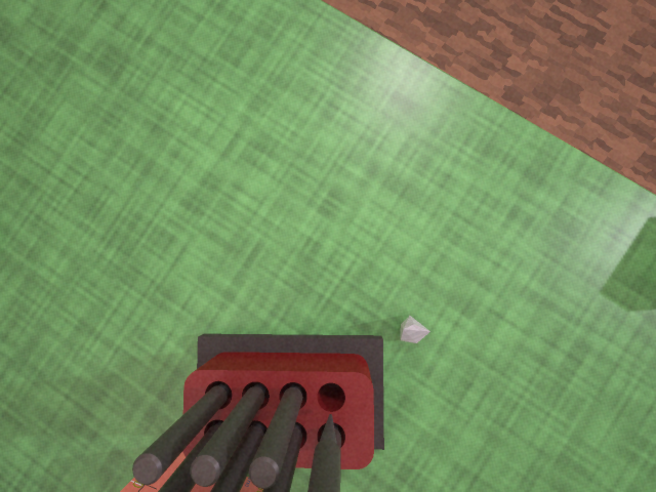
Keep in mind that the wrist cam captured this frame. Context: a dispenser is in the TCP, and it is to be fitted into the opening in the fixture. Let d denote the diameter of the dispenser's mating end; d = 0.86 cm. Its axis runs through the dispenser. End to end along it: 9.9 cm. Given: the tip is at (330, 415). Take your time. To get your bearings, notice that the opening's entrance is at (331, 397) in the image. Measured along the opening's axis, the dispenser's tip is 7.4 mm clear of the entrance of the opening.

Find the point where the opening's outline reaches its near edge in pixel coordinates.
(332, 383)
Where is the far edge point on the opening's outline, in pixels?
(329, 411)
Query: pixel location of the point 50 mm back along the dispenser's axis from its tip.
(325, 475)
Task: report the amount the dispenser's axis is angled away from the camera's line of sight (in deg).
22 degrees
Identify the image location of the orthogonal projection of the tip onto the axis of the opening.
(330, 403)
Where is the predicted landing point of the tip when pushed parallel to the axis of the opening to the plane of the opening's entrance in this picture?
(331, 409)
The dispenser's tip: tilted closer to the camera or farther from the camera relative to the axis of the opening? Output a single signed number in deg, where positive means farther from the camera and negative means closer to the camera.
2
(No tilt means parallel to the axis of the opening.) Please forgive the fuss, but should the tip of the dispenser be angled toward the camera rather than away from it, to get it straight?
Yes
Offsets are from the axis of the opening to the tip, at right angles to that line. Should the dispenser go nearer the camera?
Yes
